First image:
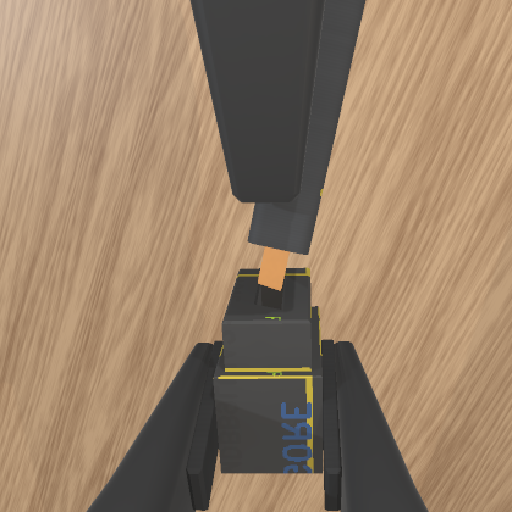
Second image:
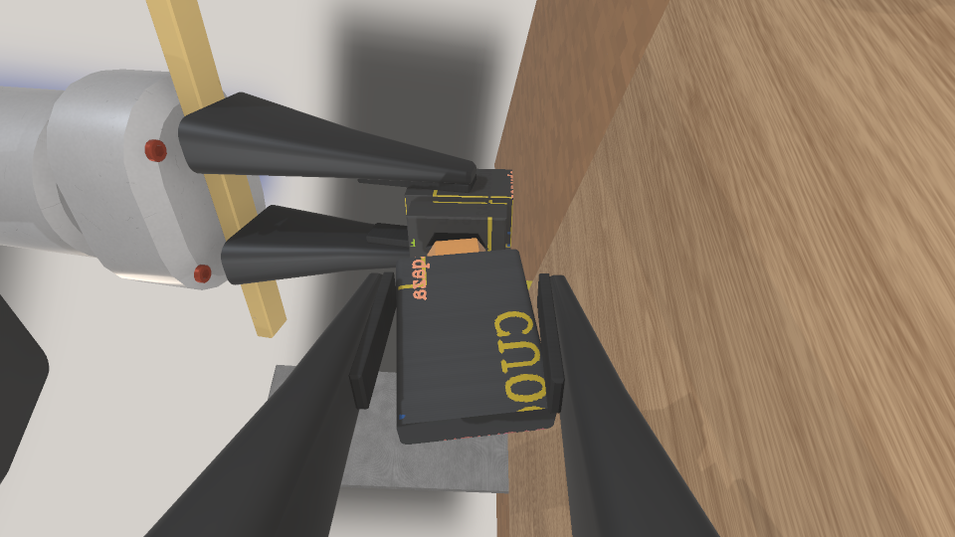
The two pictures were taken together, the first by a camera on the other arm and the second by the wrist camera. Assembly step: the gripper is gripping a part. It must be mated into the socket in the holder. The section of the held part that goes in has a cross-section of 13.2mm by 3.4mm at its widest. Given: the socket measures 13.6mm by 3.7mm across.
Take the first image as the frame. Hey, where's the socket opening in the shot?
(270, 291)
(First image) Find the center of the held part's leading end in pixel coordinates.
(270, 279)
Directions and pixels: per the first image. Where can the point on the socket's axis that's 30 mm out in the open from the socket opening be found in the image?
(262, 74)
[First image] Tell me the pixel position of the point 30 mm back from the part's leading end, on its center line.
(315, 66)
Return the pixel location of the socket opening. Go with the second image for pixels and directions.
(456, 240)
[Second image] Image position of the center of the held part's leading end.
(456, 244)
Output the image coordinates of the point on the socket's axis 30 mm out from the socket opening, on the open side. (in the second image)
(443, 328)
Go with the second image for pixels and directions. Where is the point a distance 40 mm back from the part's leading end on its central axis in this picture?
(475, 409)
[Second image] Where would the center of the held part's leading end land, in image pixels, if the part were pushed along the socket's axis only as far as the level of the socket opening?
(456, 240)
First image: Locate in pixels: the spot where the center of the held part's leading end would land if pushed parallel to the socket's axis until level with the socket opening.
(270, 291)
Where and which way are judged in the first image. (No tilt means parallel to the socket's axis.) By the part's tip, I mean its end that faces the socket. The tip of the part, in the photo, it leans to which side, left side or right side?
left
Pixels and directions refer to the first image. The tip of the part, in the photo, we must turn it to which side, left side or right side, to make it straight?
right
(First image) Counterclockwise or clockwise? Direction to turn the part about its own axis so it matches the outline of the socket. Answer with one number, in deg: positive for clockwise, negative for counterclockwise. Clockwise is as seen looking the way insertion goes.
+1
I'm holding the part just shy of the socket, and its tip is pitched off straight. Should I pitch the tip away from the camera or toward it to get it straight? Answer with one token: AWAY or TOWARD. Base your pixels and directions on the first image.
AWAY
